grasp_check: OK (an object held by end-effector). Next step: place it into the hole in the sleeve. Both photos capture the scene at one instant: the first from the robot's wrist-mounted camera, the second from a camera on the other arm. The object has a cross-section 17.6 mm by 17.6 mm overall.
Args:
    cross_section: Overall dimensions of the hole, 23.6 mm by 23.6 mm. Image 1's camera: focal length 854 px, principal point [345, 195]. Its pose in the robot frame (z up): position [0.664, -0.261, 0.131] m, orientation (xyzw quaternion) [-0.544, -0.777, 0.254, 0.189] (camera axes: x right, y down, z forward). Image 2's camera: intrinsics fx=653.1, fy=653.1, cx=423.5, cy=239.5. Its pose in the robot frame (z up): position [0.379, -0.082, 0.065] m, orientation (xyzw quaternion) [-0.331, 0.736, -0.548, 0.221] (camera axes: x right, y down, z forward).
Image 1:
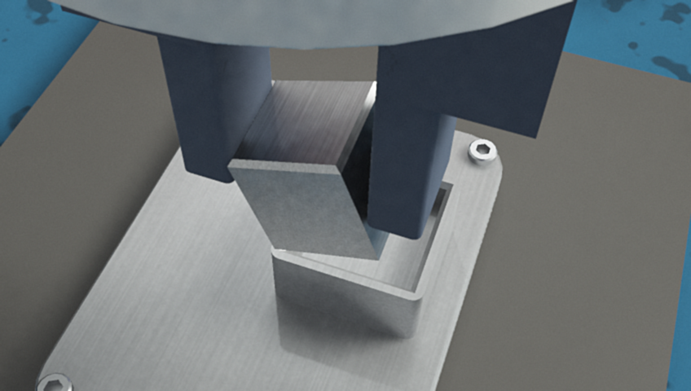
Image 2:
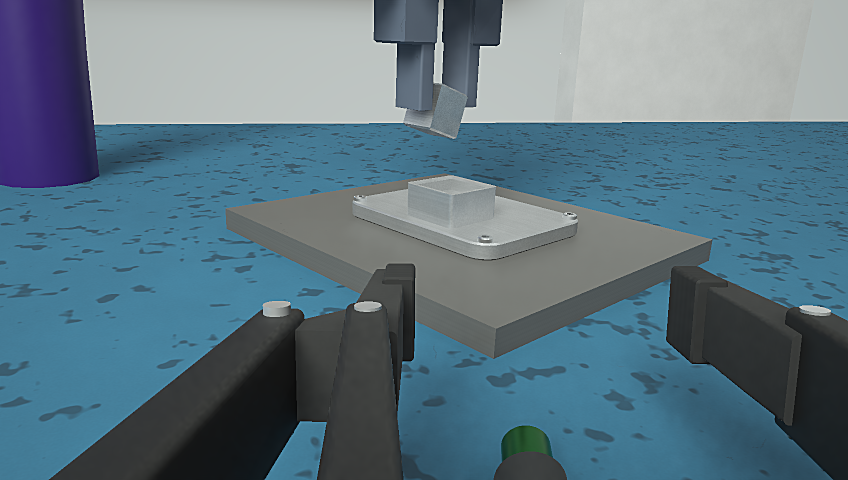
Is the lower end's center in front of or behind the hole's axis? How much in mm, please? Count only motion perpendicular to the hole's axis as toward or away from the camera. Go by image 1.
in front, 14.7 mm
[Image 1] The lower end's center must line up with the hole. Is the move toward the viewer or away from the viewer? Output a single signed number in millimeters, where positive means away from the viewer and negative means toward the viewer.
14.7
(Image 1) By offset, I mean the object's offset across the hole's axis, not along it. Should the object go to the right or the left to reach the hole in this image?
The right
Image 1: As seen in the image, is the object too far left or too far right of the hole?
Too far left
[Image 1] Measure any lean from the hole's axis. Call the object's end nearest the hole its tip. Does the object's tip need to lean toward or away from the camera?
It needs to lean away from the camera.
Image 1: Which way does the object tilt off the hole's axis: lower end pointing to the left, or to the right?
right
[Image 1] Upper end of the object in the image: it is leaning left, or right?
left
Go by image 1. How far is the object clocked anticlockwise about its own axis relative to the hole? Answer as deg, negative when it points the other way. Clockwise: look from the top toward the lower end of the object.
0.0
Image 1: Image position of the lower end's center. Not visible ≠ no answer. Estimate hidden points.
[346, 213]
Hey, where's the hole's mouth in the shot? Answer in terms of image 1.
[368, 216]
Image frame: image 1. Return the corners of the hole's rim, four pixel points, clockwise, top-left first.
[331, 153], [447, 186], [411, 287], [285, 247]
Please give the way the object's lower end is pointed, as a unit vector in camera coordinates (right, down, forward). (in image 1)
[0.29, 0.65, 0.70]
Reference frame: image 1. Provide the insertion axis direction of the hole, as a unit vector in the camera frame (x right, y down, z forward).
[-0.02, 0.60, 0.80]
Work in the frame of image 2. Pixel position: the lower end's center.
[429, 132]
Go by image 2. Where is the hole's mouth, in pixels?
[451, 184]
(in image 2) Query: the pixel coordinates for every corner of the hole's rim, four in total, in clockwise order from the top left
[414, 182], [451, 176], [489, 186], [452, 193]
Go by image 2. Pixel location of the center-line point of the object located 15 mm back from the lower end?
[438, 99]
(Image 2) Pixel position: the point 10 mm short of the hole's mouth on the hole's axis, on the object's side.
[453, 162]
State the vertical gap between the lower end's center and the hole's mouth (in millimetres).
21.2 mm
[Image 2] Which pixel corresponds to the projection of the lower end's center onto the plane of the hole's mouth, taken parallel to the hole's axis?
[427, 178]
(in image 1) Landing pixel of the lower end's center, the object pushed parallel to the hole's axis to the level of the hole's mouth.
[344, 283]
